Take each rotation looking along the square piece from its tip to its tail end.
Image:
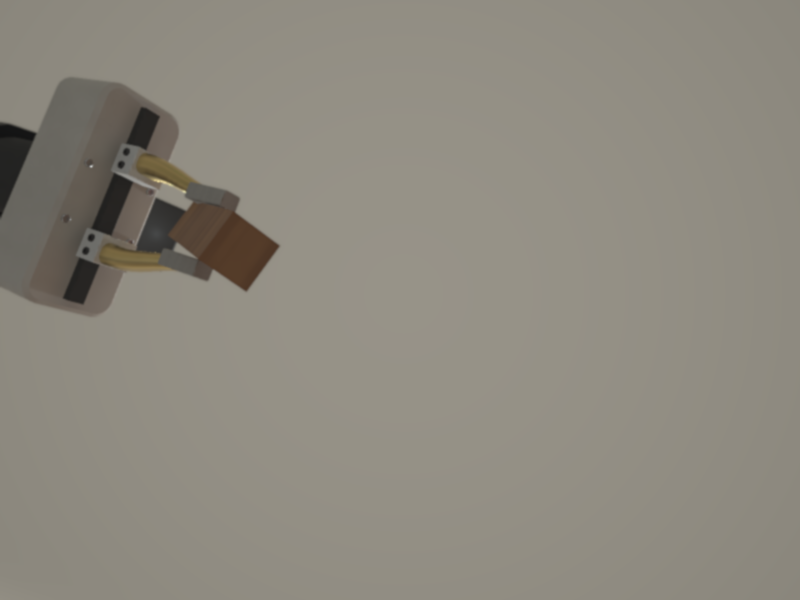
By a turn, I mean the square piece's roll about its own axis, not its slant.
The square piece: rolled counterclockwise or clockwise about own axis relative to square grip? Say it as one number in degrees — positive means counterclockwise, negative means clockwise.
-14
